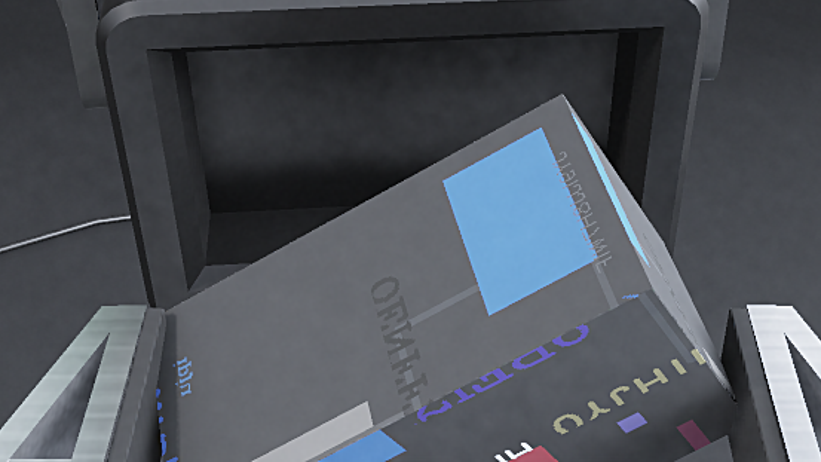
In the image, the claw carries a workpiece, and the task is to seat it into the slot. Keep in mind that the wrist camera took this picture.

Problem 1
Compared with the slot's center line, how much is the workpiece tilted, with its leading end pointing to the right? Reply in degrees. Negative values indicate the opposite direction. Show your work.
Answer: Leading end at [418, 278]
20 mm back along its center line: [471, 453]
If it were straight, that would be at [431, 446]
The difference has a component of 39.0 px to the right
At about 11.26 px/mm, that's 39.0 / 11.26 = 3.5 mm
Its rear end leans asin(3.5 / 20) = 10° that way, so its leading end points to the left
So: -10
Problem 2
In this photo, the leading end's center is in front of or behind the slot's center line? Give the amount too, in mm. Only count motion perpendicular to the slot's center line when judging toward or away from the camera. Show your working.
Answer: Leading end at [418, 278], slot at [411, 167]
Gap along the axis ≈ 12.8 mm
Pushed straight in, it lands at [411, 191]
Its miss has a component of 24.0 px away from the viewer
Scale that way ≈ 6.89 px/mm
Offset = 24.0 / 6.89 = 3.5 mm
So: Behind, 3.5 mm
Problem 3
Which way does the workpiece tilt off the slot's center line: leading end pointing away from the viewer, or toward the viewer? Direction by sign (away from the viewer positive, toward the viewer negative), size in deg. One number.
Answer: -6
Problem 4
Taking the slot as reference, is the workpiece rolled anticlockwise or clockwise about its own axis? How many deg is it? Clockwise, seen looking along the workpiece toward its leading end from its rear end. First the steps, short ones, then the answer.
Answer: Across its leading end, its midline runs from [230, 379] to [616, 172]
Matched to the slot, that would run from [192, 323] to [629, 236]
So it's rolled about 28° anticlockwise
So: Anticlockwise, 28°
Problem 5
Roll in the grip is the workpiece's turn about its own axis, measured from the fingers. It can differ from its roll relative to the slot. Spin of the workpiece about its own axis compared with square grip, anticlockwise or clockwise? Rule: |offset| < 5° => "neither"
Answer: Anticlockwise
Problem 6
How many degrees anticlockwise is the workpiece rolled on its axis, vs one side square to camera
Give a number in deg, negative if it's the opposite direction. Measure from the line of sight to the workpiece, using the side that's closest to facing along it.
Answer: 18
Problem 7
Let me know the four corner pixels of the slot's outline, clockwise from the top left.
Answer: [169, 64], [642, 43], [618, 255], [203, 278]
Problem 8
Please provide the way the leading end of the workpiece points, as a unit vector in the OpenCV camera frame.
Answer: [-0.25, -0.66, 0.70]
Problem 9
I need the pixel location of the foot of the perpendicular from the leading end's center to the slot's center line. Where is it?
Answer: [418, 254]
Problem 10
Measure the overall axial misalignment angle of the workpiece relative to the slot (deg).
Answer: 12°
